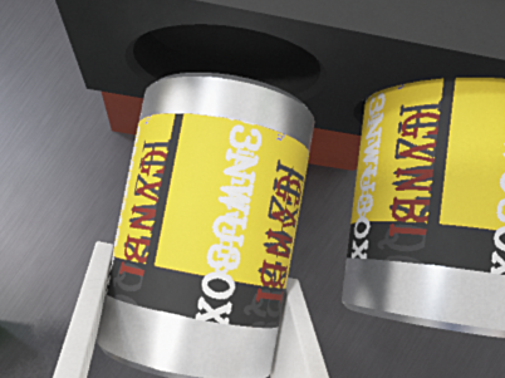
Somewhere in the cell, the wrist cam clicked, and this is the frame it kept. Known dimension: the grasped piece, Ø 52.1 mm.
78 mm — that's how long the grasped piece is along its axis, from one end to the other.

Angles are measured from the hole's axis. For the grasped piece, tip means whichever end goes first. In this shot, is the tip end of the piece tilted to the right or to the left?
It's tilted to the right.
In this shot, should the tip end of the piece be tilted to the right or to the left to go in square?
It should be tilted to the left.
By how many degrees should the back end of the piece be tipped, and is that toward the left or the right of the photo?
3°, toward the right.
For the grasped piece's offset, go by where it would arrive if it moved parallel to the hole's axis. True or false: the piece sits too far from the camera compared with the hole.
True
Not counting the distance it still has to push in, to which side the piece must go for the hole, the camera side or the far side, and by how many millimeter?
To the camera side, 6.2 mm.
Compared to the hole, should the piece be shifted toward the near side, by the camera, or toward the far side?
Toward the near side, 6.2 mm.
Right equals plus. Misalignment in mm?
2.8 mm
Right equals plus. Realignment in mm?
-2.8 mm
